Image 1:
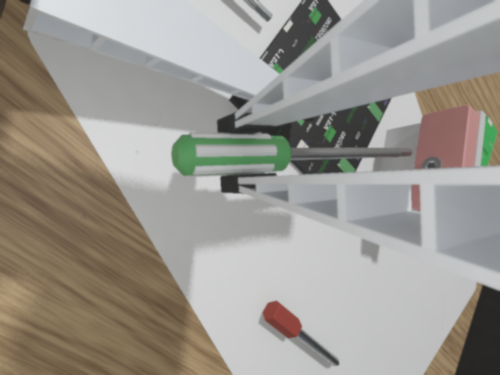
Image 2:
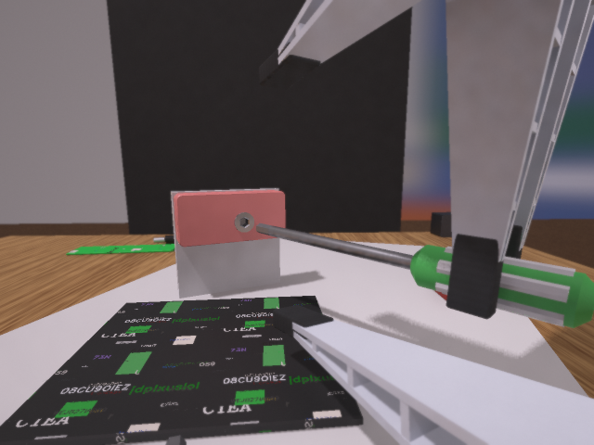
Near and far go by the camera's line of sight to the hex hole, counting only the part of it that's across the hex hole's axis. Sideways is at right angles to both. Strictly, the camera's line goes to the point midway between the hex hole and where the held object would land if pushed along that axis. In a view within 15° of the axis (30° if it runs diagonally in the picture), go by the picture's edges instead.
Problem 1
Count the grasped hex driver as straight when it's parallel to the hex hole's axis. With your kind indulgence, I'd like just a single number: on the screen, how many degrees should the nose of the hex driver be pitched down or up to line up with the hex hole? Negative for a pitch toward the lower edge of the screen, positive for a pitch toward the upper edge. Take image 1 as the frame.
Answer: -18°

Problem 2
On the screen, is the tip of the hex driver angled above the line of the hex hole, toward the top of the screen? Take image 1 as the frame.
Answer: Yes
